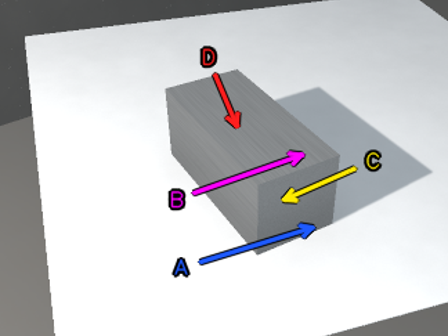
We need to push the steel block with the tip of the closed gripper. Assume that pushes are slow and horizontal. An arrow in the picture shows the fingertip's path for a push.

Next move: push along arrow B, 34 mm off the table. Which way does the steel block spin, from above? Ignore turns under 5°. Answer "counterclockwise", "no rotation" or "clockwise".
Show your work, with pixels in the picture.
The push goes from (194, 192) to (301, 155).
In the picture, it goes mostly right.
The center of mass is at (246, 154). Projected to the push's height, it's at (246, 138).
The push's line passes below the center of mass.
Pushing right, below the center of mass, turns it counterclockwise.
Answer: counterclockwise
